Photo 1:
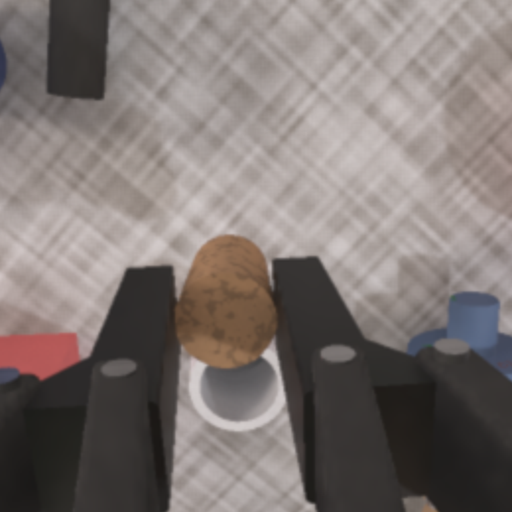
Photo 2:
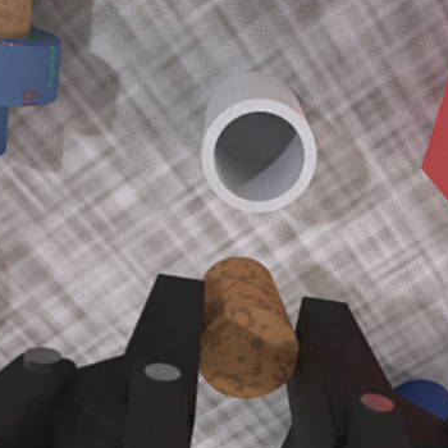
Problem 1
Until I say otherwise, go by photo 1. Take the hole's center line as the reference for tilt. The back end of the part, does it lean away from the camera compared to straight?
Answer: Yes
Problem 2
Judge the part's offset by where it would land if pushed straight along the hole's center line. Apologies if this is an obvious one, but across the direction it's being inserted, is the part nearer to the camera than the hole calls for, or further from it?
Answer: nearer
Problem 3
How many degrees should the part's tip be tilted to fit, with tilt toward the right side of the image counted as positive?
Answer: -2°
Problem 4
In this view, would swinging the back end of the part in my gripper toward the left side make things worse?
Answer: Yes
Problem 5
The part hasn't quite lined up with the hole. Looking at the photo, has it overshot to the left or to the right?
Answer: It has overshot to the left.
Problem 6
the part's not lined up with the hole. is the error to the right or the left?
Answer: to the left
